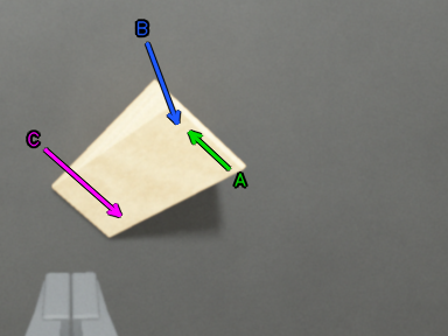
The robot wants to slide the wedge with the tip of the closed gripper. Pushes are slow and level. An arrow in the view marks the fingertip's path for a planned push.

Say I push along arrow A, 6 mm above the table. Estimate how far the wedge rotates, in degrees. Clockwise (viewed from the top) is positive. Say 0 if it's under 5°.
-26
